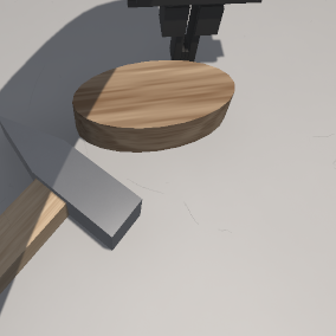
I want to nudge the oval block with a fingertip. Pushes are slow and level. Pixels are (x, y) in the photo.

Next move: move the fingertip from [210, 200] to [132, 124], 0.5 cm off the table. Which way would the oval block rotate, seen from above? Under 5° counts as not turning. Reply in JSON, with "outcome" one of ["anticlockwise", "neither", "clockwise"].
{"outcome": "clockwise"}
